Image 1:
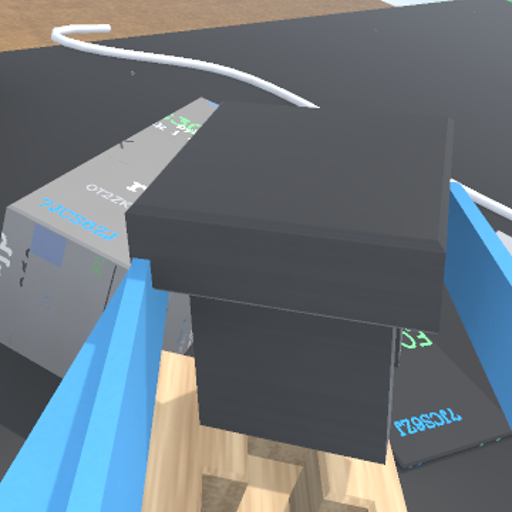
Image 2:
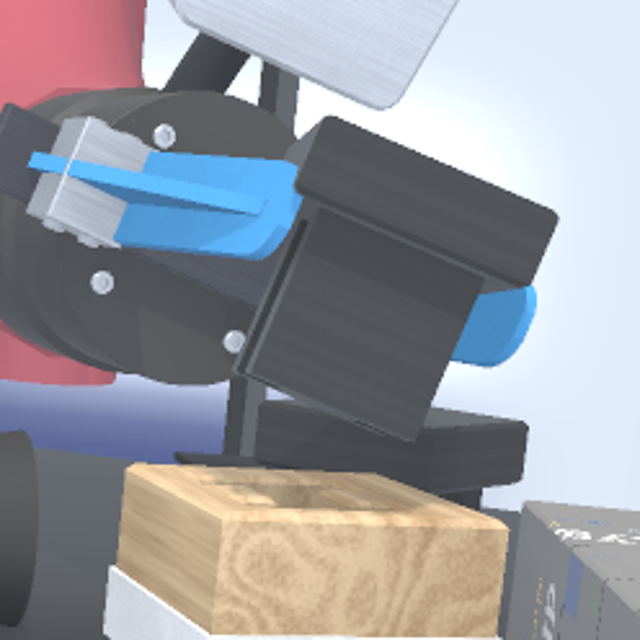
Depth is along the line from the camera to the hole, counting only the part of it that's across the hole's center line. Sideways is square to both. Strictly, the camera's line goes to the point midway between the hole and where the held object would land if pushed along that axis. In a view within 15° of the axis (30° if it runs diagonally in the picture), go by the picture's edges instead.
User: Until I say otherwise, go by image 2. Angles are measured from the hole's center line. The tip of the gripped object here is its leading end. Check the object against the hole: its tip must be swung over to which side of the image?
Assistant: Right

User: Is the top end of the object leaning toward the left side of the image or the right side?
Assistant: Right side

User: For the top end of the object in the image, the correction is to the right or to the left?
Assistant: left

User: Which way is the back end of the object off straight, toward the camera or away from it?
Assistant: Away from the camera, by 7.9°.

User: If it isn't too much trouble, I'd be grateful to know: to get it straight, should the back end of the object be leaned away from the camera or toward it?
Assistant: Toward

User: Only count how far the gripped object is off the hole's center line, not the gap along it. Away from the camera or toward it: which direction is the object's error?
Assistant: Toward the camera.

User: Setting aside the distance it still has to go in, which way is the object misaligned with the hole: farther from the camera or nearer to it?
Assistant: Nearer

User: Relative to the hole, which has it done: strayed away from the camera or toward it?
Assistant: toward

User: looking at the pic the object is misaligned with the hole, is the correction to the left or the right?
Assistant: to the left

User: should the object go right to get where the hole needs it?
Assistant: no

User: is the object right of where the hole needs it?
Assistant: yes
